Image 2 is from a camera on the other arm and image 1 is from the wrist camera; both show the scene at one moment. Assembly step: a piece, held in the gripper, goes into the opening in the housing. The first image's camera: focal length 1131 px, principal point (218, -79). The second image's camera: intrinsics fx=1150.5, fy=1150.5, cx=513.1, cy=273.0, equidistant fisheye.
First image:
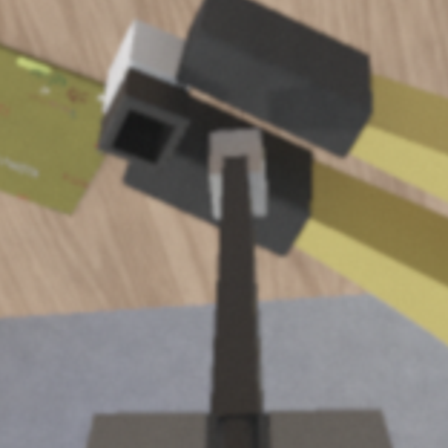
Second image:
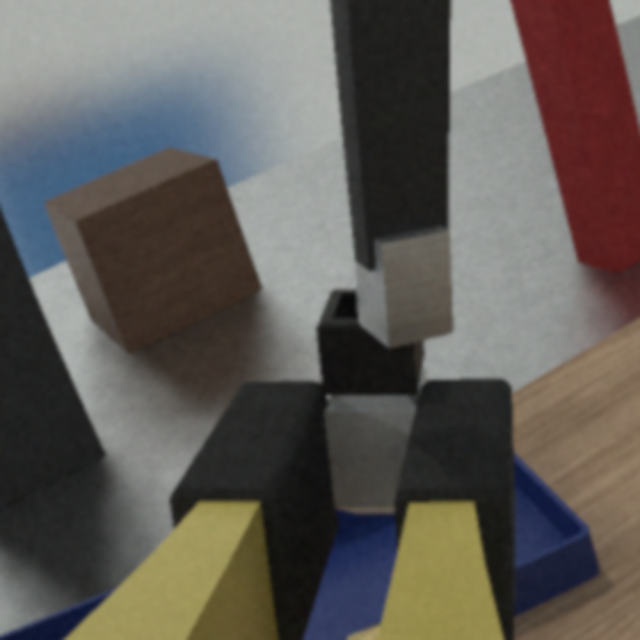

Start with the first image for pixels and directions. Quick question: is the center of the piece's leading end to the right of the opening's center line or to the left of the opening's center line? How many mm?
Right, 13.3 mm
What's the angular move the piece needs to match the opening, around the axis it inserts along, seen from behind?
31 degrees clockwise
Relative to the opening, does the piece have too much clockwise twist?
No.
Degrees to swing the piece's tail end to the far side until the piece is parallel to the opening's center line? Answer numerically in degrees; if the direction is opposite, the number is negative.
+1
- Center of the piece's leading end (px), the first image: (237, 150)
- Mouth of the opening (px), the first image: (142, 136)
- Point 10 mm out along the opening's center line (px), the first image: (138, 180)
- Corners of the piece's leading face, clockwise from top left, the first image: (211, 131), (260, 127), (264, 169), (216, 172)
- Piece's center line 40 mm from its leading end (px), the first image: (239, 367)
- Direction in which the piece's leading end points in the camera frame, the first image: [0.01, -0.38, 0.92]
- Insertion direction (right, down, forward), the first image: [0.00, -0.40, 0.92]
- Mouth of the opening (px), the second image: (369, 305)
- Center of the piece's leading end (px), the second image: (405, 329)
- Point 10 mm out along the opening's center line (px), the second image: (363, 215)
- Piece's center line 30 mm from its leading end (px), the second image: (391, 11)
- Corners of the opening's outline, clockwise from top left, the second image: (341, 293), (406, 291), (399, 317), (331, 319)
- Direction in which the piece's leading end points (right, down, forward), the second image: [0.02, 0.94, 0.34]
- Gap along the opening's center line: 2.5 mm
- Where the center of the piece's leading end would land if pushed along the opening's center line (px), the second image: (407, 353)
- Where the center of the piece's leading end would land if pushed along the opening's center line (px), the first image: (237, 140)
